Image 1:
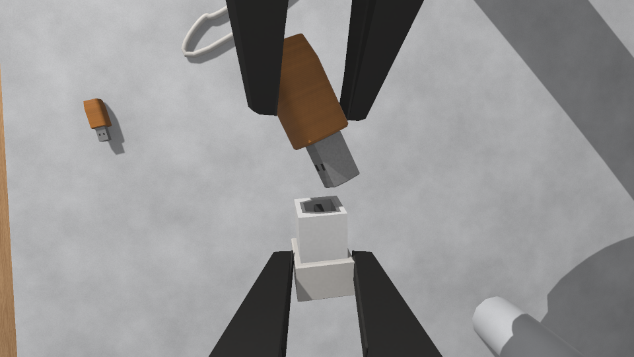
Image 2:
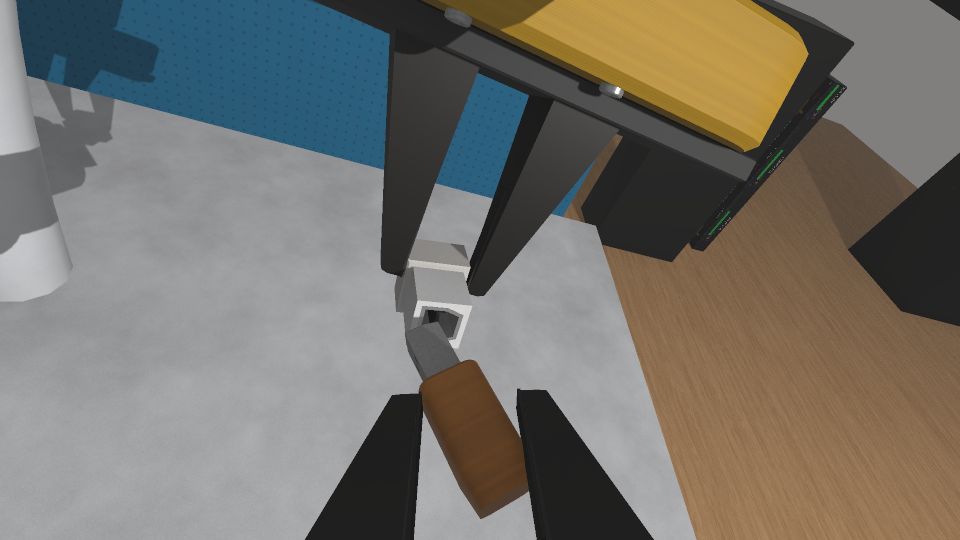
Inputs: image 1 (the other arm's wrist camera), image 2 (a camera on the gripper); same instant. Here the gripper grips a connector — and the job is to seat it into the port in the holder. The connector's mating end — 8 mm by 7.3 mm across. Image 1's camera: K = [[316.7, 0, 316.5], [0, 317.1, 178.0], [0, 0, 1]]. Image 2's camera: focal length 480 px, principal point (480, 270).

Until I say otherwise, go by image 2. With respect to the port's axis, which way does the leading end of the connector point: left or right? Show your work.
Leading end at (422, 334)
30 mm back along its center line: (492, 468)
If it were straight, that would be at (438, 463)
The difference has a component of 53.6 px right
At about 6.01 px/mm, that's 53.6 / 6.01 = 8.9 mm
Its back end leans asin(8.9 / 30) = 17° that way, so its leading end points left
=> Left

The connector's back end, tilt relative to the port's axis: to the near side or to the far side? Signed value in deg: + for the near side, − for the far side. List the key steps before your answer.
If it were straight, the connector would be seen about 43° from end-on
It's seen about 62° from end-on
Its back end leans 62 - 43 = 19° to the far side, so its leading end points to the near side
=> -19

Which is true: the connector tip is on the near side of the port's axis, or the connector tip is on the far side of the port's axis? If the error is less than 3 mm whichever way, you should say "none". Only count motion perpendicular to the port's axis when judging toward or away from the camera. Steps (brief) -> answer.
Image 2: leading end at (422, 334), port at (438, 325)
Image 1: leading end at (341, 181), port at (319, 205)
Let g be the gap along the axis, d the offset away from image 2's camera, and s the offset to the right in image 2
s ≈ -3.9 mm
In image 2 it looks 1.2 mm out along the axis: 0.67 g + 0.74 d + 0.02 s = 1.2
In image 1 it looks 6.0 mm out along the axis: 0.92 g + 0.34 d - 0.17 s = 6.0
Solving: g = 7.8 mm, d = -5.3 mm
=> Near side

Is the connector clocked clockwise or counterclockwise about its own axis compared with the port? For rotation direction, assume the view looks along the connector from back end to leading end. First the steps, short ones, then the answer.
Across its leading end, its midline runs from (405, 341) to (438, 327)
Matched to the port, that would run from (406, 338) to (437, 330)
So it's rolled about 20° counterclockwise
=> Counterclockwise
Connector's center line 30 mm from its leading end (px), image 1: (289, 70)
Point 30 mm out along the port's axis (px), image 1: (315, 91)
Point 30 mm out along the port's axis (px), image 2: (458, 437)
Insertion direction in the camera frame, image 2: [-0.18, -0.58, 0.80]
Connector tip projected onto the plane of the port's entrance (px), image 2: (419, 310)
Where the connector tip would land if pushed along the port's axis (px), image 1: (341, 209)
